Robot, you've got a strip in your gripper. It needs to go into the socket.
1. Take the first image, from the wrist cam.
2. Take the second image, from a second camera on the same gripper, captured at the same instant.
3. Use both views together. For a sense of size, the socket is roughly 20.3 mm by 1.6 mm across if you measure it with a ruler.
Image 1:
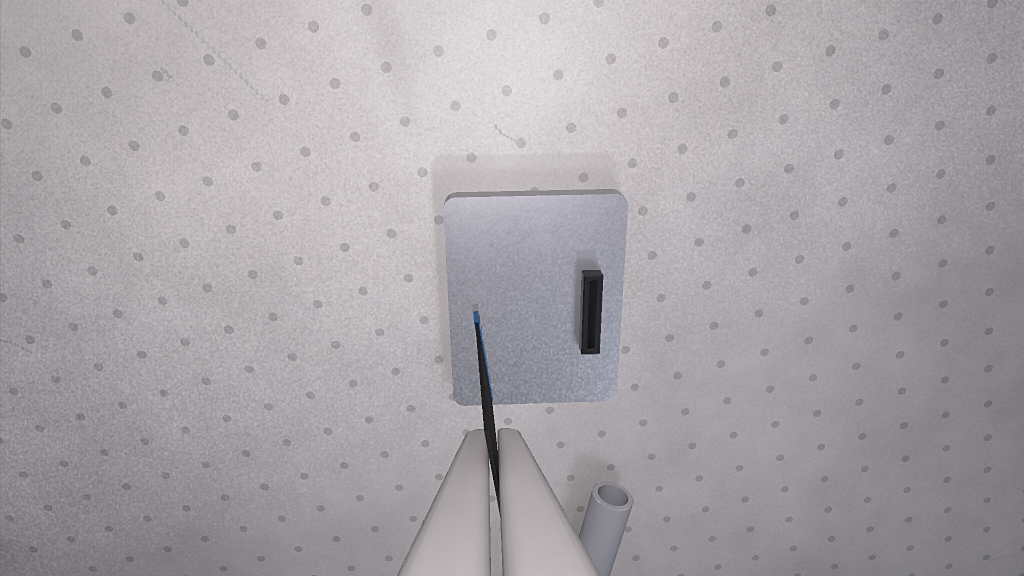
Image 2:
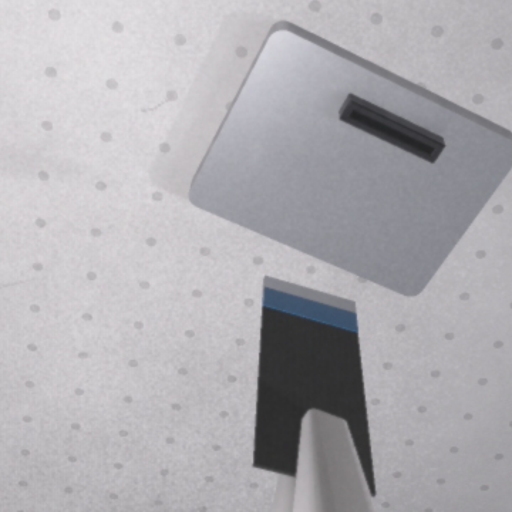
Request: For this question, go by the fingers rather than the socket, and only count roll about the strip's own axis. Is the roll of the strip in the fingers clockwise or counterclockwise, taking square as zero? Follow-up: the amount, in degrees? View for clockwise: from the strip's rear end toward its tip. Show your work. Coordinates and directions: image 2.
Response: Across its tip, its midline runs from (264, 277) to (354, 303)
Square in the fingers, that would run from (266, 272) to (351, 308)
So it's rolled about 7° counterclockwise
Answer: counterclockwise, 7°
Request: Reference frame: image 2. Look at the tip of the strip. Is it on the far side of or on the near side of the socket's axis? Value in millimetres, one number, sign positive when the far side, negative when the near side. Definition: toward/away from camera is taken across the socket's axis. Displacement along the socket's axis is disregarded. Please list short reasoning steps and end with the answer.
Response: Image 2: tip at (309, 290), socket at (393, 133)
Image 1: tip at (481, 342), socket at (592, 316)
Let g be the gap along the axis, d the offset away from image 2's camera, and s the offset to the right in image 2
s ≈ -20.3 mm
In image 2 it looks 28.6 mm out along the axis: 0.46 g + 0.88 d + 0.11 s = 28.6
In image 1 it looks -26.2 mm across the axis (right is positive): -0.98 d + 0.19 s = -26.2
Solving: g = 23.4 mm, d = 22.8 mm
Answer: +22.8
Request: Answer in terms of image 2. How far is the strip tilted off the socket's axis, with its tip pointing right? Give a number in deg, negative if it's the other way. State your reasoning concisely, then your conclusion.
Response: Tip at (309, 290)
30 mm back along its center line: (312, 391)
If it were straight, that would be at (309, 396)
The difference has a component of 4.0 px right
At about 5.72 px/mm, that's 4.0 / 5.72 = 0.7 mm
Its rear end leans asin(0.7 / 30) = 1° that way, so its tip points left
Answer: -1
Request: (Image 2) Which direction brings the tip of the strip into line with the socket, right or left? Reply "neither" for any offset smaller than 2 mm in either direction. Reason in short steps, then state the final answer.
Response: Tip at (309, 290), socket at (393, 133)
Gap along the axis ≈ 23.4 mm
Pushed straight in, it lands at (309, 228)
Its miss has a component of 90.6 px left
Scale that way ≈ 4.46 px/mm
Offset = 90.6 / 4.46 = 20.3 mm
Answer: right
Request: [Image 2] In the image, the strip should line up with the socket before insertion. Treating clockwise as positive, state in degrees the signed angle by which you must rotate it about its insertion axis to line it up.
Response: +7°
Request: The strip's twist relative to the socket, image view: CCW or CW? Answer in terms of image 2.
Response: CCW
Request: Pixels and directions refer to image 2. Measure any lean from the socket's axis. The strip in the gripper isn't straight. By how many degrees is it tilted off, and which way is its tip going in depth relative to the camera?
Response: 2°, tip away from the camera
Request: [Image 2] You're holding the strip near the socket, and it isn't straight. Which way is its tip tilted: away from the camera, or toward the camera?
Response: away
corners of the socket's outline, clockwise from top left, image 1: (590, 281), (596, 281), (593, 349), (588, 349)
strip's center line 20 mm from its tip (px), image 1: (486, 386)
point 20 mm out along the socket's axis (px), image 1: (605, 350)
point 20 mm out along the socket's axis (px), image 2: (401, 179)
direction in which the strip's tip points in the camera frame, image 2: [-0.02, -0.44, 0.90]
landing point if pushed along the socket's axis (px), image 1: (481, 303)
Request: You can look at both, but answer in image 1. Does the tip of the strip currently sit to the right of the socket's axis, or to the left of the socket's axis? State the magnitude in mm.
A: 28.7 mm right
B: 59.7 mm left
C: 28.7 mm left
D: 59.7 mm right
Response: C
